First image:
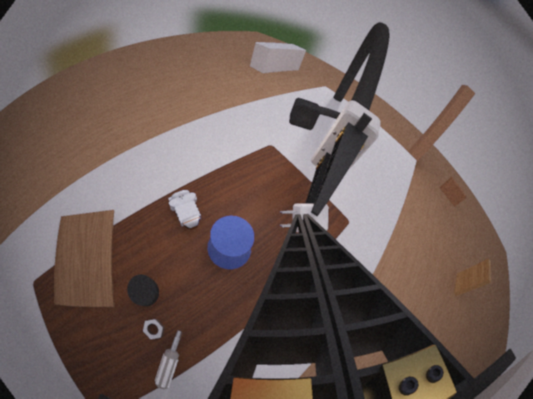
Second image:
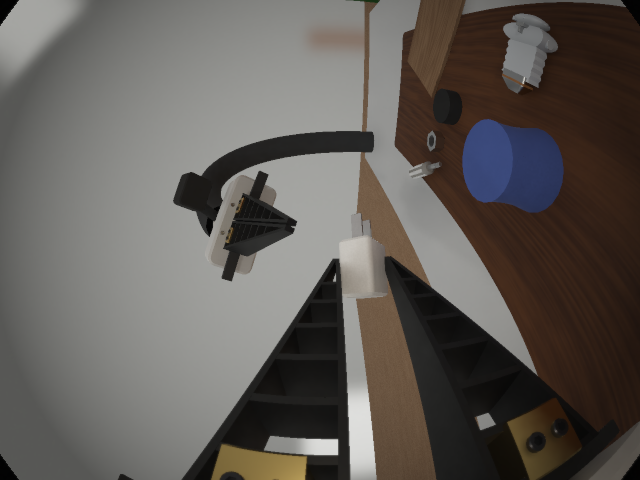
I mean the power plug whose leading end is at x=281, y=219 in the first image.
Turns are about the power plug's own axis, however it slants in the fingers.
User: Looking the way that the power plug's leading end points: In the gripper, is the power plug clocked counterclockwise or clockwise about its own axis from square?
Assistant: Counterclockwise
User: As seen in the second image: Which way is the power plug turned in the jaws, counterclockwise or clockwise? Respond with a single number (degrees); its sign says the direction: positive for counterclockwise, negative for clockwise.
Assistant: 30
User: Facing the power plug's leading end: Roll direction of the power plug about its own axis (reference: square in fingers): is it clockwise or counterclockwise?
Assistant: Clockwise
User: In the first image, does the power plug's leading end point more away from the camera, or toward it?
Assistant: Toward
